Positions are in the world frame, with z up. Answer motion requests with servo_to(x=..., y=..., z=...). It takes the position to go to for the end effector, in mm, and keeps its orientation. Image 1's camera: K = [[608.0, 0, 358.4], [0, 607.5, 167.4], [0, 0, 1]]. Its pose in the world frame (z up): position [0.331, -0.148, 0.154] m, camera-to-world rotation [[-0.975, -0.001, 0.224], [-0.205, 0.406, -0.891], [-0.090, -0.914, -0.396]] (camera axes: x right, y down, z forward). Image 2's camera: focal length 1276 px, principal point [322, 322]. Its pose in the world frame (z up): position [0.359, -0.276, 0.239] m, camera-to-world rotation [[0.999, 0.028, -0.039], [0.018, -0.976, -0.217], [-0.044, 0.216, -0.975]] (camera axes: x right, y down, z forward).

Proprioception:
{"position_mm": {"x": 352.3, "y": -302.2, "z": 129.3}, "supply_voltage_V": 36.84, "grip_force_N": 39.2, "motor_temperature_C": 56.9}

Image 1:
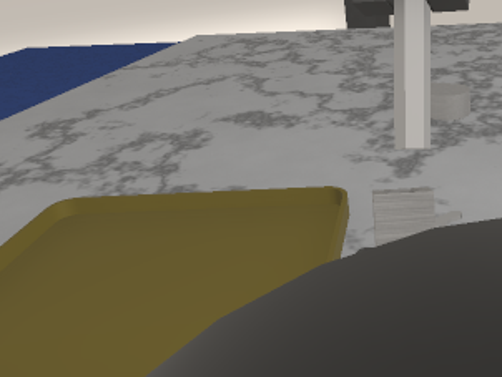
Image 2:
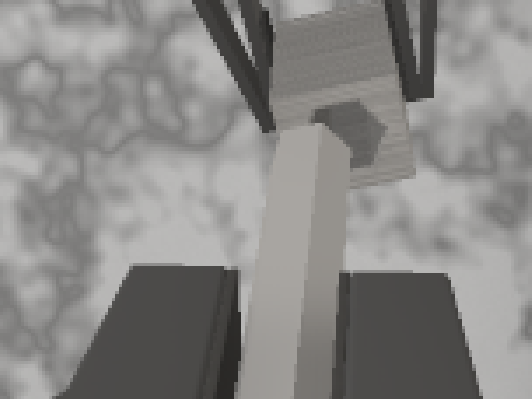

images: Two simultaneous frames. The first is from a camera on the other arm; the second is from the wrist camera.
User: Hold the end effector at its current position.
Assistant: servo_to(x=352.3, y=-302.2, z=129.3)
